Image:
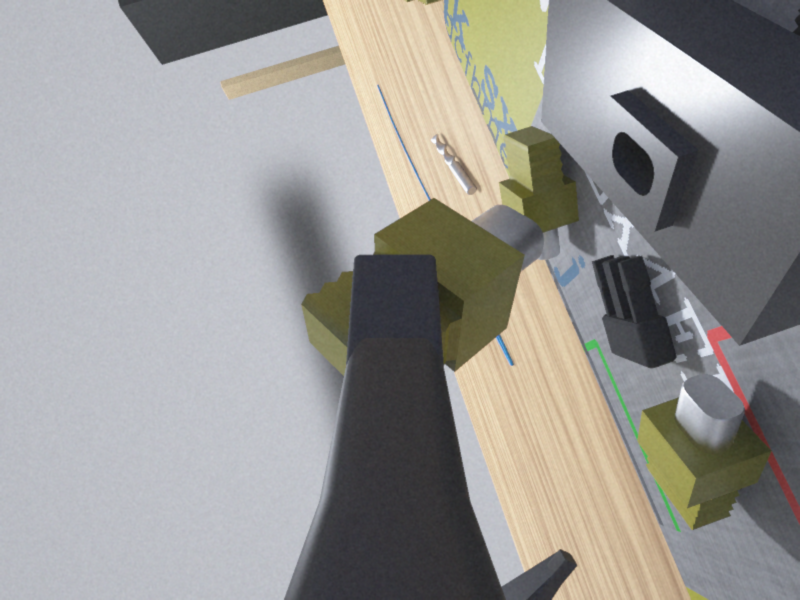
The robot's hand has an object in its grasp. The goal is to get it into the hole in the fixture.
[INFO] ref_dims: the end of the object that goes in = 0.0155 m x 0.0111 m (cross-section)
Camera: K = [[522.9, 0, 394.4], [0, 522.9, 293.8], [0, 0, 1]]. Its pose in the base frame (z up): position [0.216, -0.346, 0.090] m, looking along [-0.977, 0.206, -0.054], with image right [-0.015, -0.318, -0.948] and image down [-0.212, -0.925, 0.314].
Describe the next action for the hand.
Swing the object's rear end 13° toward the top of the picture and 25° to the far side, pivoting on its leading end. Move the object 6.4 mm toward the top of the picture and 1.6 mm to the near side. Then slide it straight in.
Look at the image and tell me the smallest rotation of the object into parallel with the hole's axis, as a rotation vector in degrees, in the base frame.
[-20, -20, 0]
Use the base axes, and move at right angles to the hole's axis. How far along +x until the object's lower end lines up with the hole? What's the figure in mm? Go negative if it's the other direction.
3.3
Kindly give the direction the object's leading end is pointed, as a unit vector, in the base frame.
[-0.34, 0.33, -0.88]
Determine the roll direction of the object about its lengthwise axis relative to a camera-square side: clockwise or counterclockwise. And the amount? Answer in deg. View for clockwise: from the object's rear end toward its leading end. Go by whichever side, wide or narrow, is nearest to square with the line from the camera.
Counterclockwise, 31°
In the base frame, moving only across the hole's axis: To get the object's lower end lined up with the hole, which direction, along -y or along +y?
+y
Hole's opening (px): [631, 163]
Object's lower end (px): [516, 231]
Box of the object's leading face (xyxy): [491, 204, 544, 257]
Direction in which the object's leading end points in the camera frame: [0.74, -0.51, 0.45]
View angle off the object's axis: 49°
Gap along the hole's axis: 29.5 mm
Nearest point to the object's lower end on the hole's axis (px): [510, 203]
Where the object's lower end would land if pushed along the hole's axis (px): [636, 192]
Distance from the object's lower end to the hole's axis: 6.6 mm
